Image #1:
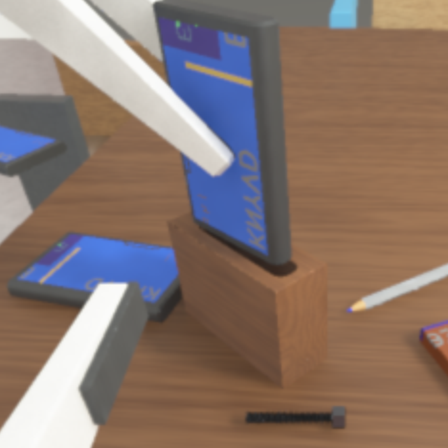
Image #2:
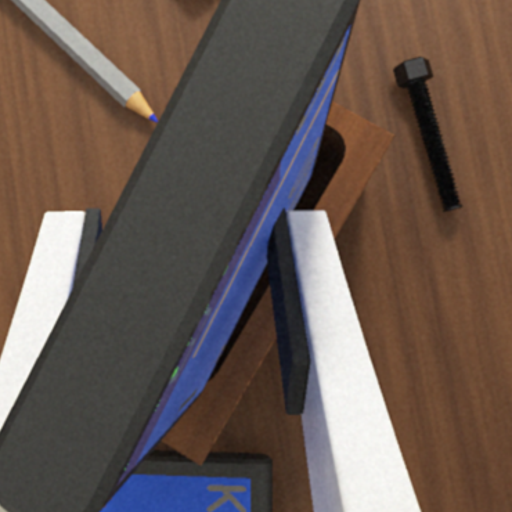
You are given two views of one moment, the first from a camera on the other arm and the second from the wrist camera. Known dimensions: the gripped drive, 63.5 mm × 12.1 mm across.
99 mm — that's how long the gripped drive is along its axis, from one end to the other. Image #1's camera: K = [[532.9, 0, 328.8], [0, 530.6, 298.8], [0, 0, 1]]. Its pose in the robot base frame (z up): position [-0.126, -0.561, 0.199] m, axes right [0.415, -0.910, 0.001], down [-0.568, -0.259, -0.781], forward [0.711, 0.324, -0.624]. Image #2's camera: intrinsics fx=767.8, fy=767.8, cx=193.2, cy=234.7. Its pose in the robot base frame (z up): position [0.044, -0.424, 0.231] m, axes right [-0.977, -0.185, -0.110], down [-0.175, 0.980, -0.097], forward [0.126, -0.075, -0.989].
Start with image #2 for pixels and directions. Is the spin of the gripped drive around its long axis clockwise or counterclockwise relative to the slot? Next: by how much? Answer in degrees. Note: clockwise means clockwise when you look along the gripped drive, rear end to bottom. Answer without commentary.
counterclockwise, 4°
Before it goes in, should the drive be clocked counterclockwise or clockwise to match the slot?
clockwise
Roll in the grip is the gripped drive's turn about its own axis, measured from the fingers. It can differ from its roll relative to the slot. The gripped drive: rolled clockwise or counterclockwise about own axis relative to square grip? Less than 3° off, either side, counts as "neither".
clockwise
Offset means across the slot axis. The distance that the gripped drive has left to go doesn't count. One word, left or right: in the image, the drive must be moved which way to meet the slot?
right
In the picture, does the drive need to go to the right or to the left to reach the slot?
It needs to go to the right.
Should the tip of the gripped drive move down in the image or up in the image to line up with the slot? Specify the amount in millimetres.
up, 4.4 mm
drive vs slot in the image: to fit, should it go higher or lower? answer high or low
high
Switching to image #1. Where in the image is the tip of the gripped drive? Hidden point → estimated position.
(240, 238)
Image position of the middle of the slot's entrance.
(245, 245)
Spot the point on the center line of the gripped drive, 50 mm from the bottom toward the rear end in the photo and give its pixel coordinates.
(227, 139)
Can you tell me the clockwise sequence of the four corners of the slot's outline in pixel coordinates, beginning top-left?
(194, 226), (216, 216), (302, 267), (279, 280)
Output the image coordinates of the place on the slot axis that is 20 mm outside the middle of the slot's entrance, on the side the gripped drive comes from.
(241, 208)
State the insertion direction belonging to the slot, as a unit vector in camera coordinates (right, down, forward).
[0.00, 0.78, 0.62]
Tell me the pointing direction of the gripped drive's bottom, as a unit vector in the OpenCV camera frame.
[0.00, 0.78, 0.63]
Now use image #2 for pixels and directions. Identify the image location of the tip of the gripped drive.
(232, 270)
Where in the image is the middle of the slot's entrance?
(254, 250)
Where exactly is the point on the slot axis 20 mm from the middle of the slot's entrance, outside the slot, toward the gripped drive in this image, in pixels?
(250, 242)
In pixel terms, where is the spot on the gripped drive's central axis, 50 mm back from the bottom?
(215, 255)
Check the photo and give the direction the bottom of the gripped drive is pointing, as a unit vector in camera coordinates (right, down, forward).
[0.11, 0.09, 0.99]
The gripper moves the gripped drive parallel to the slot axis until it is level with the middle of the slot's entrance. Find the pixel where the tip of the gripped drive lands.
(233, 270)
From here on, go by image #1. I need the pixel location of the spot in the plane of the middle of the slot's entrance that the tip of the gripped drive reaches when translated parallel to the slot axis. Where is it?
(240, 239)
